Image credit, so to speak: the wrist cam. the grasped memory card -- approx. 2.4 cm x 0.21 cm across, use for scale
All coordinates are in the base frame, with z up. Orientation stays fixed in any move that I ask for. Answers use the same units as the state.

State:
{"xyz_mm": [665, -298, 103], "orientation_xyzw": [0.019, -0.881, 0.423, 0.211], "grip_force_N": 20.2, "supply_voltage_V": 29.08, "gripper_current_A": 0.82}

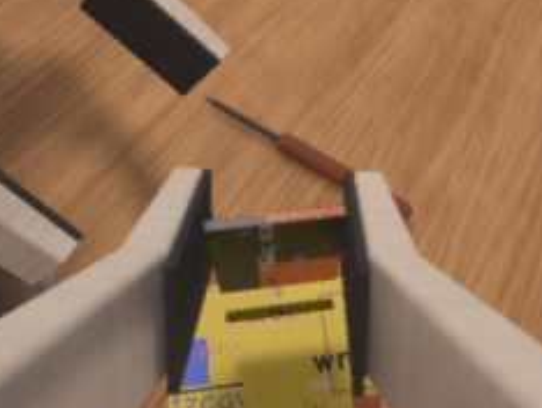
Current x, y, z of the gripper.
[665, -298, 103]
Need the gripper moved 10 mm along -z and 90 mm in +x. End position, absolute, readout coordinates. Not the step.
[755, -298, 93]
